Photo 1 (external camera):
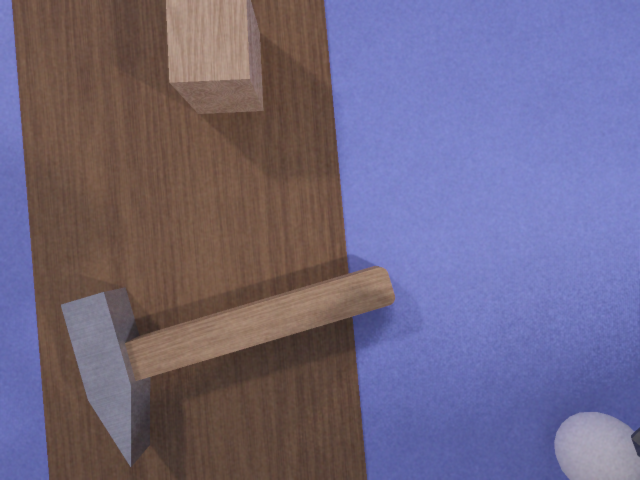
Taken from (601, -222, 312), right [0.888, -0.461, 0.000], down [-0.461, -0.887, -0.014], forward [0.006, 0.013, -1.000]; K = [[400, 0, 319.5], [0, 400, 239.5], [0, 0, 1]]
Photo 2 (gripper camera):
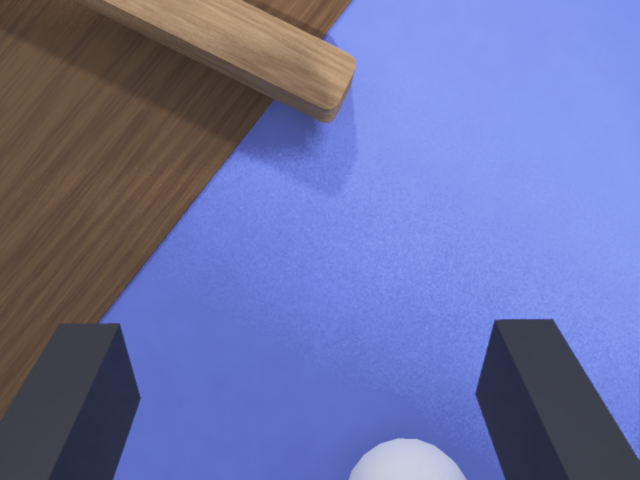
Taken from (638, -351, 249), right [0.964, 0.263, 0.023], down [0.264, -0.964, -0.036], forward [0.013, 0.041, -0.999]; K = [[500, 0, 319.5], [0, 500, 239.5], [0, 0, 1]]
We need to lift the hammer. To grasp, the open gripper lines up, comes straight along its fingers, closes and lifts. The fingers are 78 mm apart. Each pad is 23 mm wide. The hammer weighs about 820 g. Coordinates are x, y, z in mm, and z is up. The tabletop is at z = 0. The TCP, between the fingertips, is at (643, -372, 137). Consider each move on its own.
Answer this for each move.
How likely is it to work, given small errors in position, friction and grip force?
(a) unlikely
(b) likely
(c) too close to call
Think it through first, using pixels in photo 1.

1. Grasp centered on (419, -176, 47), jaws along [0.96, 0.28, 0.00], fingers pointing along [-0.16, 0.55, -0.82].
Open fingertips: (0, 351) and (86, 270)
Their height above the table: 47 mm
Way in: clear.
Between the pads: nothing. They close 11 mm short of it.
Answer: a

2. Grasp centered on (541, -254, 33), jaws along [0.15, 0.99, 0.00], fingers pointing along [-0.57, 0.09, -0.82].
Open fingertips: (247, 272) and (283, 379)
Their height above the table: 33 mm
Way in: clear.
Between the pads: nothing. They close 4 mm short of it.
Answer: a
